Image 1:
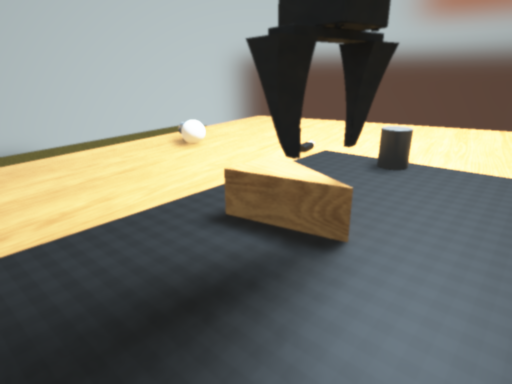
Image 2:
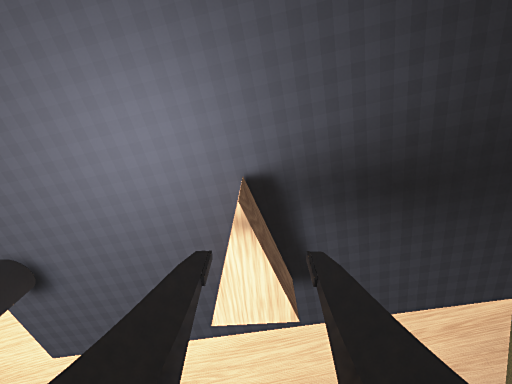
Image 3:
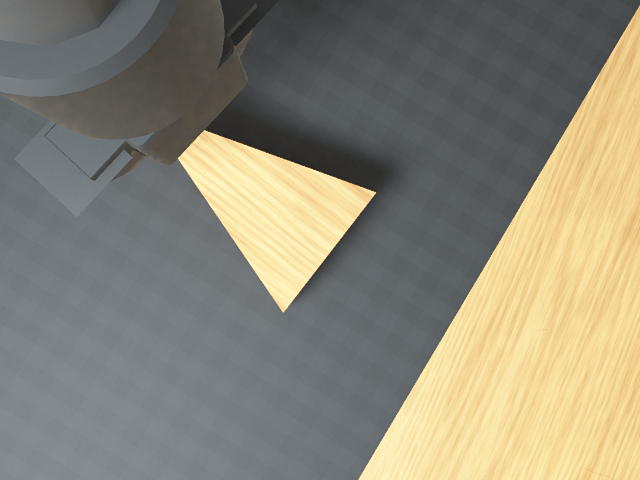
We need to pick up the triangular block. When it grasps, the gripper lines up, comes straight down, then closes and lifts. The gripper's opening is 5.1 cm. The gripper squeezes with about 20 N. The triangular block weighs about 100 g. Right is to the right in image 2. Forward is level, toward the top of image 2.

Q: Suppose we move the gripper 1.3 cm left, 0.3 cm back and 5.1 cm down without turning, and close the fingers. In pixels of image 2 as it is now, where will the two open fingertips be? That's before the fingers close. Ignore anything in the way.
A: (208, 212) and (276, 212)

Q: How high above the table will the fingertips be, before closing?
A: 1.9 cm

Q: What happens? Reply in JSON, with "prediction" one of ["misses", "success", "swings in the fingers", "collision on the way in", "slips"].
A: {"prediction": "success"}
